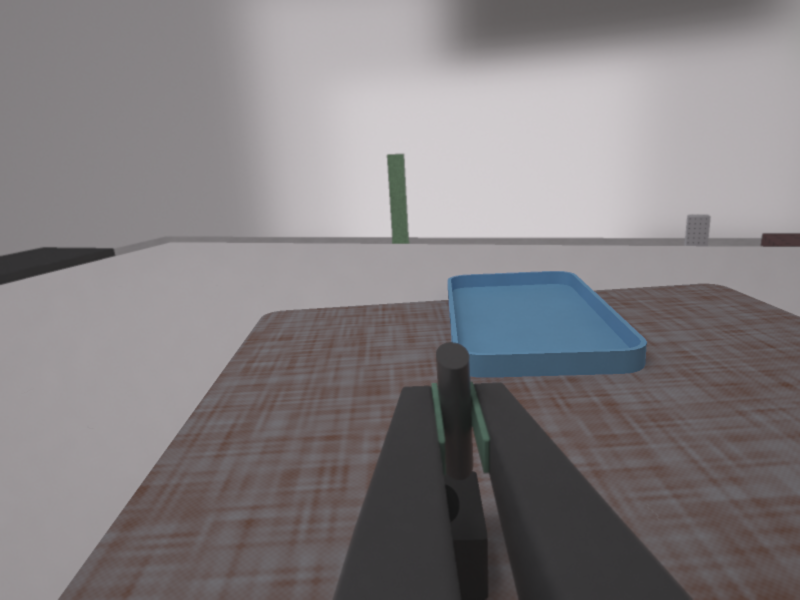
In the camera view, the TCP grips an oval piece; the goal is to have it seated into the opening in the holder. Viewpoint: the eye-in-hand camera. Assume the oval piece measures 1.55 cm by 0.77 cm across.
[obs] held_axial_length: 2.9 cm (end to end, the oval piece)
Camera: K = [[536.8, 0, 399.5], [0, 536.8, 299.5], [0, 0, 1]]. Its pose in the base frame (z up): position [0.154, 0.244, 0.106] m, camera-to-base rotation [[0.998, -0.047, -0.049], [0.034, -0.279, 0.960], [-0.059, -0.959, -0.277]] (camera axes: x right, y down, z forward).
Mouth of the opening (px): (443, 502)
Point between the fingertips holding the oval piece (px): (452, 396)
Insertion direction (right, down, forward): [0.06, 0.96, 0.28]
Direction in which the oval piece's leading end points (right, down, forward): [0.07, 0.95, 0.30]
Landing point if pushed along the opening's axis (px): (459, 504)
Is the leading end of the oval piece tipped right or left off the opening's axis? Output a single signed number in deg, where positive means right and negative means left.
1
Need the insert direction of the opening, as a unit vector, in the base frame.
[0.00, 0.00, -1.00]
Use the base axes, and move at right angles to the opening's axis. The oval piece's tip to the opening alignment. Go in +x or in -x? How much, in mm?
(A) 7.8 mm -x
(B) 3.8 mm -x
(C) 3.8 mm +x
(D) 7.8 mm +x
B
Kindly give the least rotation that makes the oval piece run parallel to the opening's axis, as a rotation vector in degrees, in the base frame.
[-2, 1, 0]
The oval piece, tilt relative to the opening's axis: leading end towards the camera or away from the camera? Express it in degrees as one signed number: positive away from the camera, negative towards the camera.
2
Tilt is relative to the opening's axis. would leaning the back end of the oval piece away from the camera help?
yes
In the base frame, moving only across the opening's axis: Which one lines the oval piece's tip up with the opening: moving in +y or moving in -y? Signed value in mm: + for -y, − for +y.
-1.0
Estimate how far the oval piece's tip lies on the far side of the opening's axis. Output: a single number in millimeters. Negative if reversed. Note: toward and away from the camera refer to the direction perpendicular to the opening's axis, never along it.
-0.9
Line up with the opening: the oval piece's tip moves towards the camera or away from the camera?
Away
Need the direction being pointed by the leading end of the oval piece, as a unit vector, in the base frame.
[0.01, 0.03, -1.00]
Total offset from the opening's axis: 3.9 mm
